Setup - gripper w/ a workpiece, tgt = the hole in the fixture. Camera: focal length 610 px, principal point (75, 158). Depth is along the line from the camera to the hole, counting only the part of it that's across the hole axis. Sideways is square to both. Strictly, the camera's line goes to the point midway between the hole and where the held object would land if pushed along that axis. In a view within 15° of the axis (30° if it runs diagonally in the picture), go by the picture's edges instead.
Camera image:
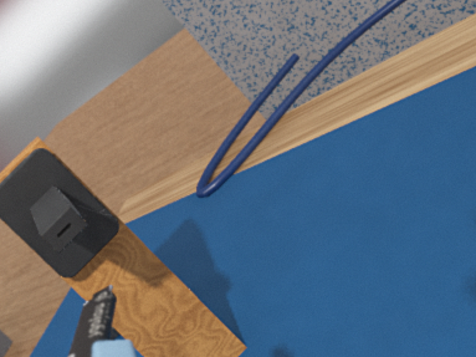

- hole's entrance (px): (64, 230)
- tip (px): (102, 291)
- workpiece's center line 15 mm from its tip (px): (95, 322)
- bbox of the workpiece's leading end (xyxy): [92, 283, 113, 298]
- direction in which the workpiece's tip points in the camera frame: [0.15, -0.22, 0.96]
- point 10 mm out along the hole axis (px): (69, 238)
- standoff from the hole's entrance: 47.3 mm
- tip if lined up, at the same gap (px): (92, 278)
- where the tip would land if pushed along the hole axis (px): (72, 240)
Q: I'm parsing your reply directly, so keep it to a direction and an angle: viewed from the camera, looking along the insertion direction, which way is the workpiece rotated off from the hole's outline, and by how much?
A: clockwise 10°
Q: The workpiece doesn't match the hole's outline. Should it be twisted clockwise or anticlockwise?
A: anticlockwise
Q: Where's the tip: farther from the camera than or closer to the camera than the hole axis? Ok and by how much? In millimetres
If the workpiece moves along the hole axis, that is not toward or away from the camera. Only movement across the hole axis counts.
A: 3.9 mm farther
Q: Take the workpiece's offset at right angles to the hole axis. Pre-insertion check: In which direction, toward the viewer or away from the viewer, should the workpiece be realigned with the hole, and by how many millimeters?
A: Toward the viewer, 3.9 mm
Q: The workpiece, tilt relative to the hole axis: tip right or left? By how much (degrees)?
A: 18 degrees right
